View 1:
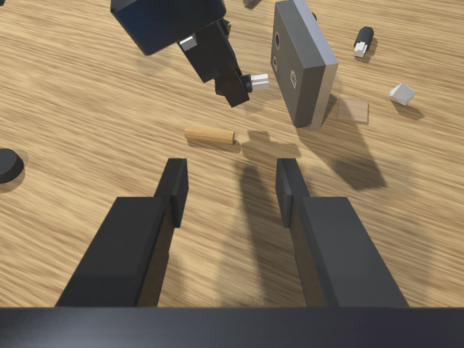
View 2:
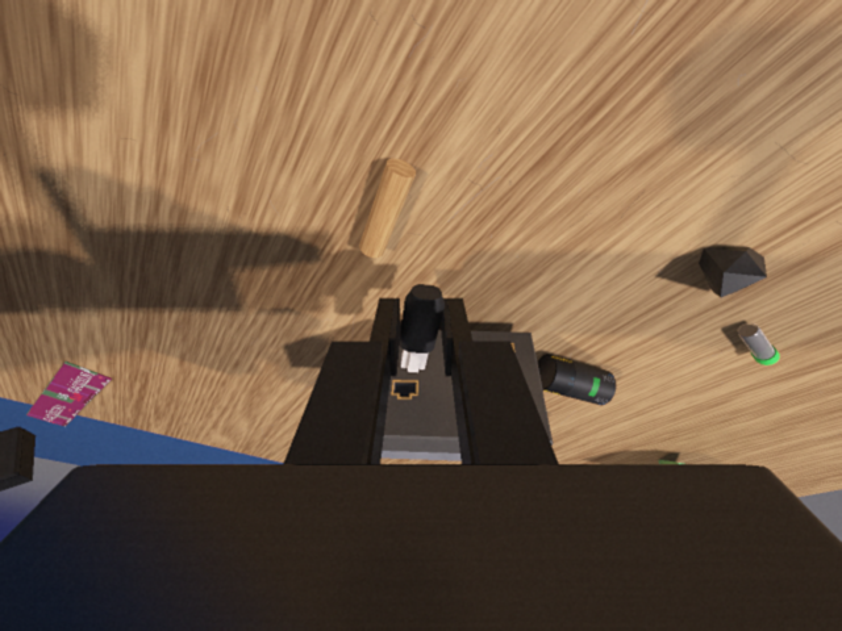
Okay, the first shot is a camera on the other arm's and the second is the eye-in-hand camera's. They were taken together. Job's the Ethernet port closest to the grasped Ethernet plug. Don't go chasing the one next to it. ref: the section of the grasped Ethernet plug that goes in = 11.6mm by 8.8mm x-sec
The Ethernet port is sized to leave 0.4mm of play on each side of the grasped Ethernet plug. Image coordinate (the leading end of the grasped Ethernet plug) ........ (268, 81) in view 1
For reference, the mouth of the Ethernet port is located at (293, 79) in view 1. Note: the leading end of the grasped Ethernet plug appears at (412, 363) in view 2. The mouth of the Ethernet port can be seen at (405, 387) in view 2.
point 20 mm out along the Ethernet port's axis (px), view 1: (271, 82)
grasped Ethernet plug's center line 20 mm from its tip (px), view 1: (245, 83)
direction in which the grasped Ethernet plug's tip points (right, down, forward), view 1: [0.99, -0.11, -0.09]
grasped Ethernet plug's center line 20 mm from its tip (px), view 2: (418, 336)
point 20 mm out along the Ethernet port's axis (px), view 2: (403, 367)
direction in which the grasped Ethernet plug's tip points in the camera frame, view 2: [-0.14, 0.72, 0.68]
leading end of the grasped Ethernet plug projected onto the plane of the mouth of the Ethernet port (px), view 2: (413, 385)
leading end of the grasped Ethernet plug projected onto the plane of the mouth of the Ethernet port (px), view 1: (291, 77)
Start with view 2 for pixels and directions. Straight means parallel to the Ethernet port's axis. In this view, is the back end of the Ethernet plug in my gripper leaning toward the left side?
No
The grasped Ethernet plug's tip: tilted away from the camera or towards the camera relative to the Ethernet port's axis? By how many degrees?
5 deg towards
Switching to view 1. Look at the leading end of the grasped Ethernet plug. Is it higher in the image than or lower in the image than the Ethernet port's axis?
higher
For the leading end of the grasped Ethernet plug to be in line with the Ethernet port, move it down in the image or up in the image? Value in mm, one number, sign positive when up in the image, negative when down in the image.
-2.0
